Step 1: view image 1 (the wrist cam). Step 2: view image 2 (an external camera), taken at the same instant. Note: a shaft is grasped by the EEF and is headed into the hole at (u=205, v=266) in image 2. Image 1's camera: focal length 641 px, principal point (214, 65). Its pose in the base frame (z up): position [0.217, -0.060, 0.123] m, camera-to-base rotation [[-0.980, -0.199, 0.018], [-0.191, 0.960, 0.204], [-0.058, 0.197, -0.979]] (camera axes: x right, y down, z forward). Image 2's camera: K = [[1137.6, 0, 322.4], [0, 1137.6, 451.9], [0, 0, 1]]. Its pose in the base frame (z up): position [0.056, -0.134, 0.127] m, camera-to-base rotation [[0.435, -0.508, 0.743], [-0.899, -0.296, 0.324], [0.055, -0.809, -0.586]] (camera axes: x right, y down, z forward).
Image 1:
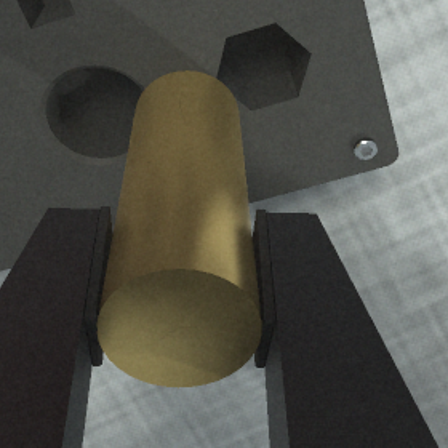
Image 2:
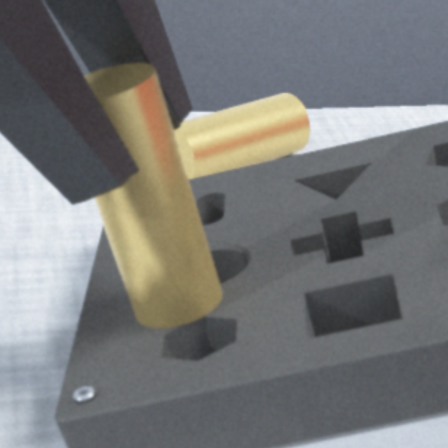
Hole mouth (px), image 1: (97, 117)
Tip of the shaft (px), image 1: (187, 117)
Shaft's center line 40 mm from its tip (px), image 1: (180, 302)
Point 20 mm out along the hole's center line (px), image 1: (77, 191)
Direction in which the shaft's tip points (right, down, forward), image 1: [-0.02, -0.44, 0.90]
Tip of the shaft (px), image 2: (179, 304)
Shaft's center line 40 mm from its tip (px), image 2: (113, 104)
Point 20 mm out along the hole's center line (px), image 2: (176, 175)
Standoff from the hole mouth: 0.2 mm
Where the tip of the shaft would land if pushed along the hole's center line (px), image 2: (179, 305)
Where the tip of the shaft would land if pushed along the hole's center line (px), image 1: (187, 116)

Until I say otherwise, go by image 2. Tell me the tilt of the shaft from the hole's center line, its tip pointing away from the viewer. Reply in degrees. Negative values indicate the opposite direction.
0

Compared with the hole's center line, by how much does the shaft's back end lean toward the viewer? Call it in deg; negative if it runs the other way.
0

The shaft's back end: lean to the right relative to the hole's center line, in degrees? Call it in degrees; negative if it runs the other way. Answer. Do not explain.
0

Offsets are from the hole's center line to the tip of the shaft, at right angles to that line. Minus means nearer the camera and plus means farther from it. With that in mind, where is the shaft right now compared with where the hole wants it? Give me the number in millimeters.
-13.0 mm

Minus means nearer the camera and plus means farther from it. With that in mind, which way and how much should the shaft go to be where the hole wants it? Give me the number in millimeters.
+13.0 mm

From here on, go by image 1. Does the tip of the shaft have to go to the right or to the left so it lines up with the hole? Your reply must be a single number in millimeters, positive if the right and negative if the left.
-14.6

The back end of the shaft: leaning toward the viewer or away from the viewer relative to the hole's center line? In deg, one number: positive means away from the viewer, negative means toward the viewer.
0
